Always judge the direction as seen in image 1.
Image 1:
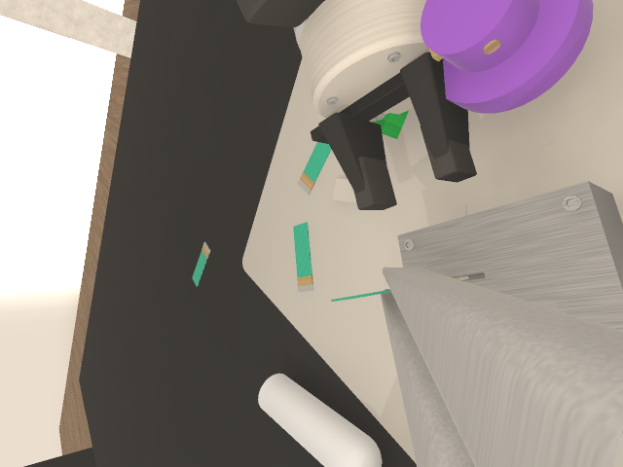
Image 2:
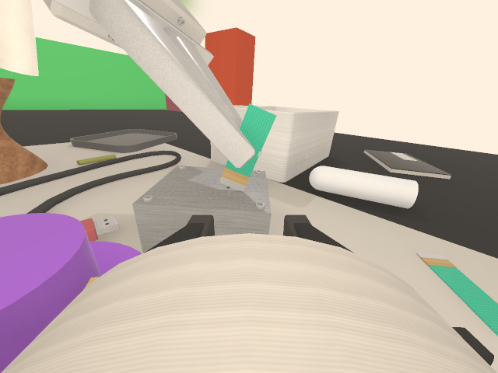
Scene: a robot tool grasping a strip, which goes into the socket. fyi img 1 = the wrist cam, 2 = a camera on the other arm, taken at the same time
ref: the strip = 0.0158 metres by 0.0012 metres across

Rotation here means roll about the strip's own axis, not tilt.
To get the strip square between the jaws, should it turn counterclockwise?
no
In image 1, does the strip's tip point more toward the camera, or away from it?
away
